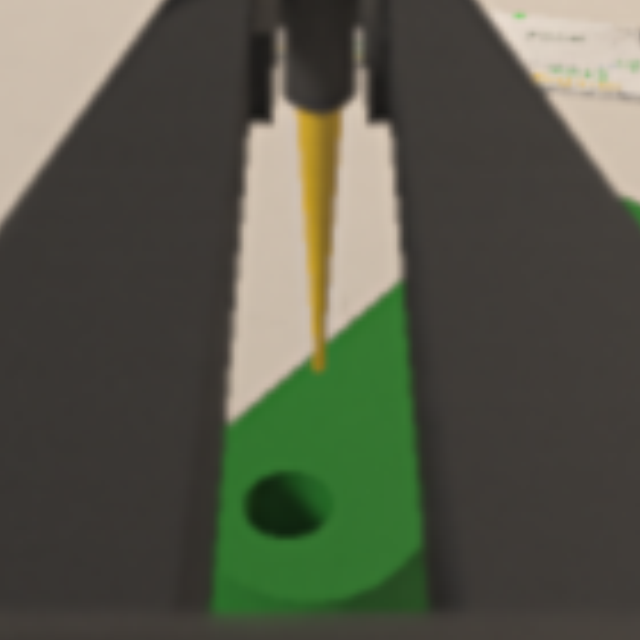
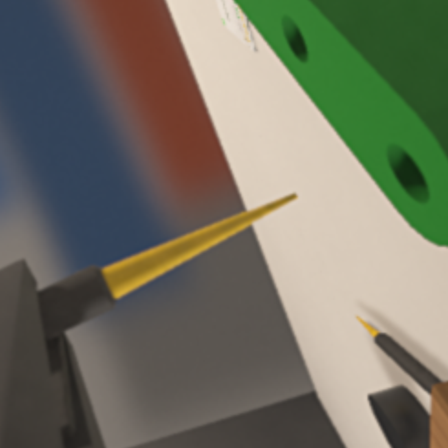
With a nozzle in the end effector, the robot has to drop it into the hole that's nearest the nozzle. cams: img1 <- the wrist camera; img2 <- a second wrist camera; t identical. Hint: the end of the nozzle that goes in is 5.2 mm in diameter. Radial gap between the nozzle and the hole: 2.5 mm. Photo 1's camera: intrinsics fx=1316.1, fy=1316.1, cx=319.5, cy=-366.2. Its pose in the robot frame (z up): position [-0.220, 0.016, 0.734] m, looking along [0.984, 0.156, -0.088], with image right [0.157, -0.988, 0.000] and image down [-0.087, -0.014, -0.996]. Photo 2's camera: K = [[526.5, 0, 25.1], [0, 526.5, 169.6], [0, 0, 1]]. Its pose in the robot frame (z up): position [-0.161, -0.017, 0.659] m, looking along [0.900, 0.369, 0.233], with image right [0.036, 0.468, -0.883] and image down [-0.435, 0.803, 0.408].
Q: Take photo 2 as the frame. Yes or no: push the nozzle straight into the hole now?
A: No. Swing the nozzle's rear end 4° toward the top of the picture and 8° away from the viewer, pivoting on its leading end. Move the nozzle 3 mm toward the bottom of the picture. Then slide it straight in.
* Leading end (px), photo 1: [319, 367]
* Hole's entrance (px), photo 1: [287, 504]
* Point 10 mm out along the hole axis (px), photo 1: [287, 418]
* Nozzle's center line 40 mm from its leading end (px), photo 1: [319, 37]
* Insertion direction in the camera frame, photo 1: [0.00, 1.00, 0.09]
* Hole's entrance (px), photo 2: [407, 173]
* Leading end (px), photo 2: [296, 195]
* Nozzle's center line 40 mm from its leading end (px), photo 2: [70, 302]
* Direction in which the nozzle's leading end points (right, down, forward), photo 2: [0.89, -0.45, -0.09]
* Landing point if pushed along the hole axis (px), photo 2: [400, 154]
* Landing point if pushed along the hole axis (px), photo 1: [319, 503]

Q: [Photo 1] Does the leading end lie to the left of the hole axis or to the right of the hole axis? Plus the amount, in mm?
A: Right, 3 mm

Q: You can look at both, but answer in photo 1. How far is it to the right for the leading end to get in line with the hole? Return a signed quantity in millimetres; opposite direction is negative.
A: -3
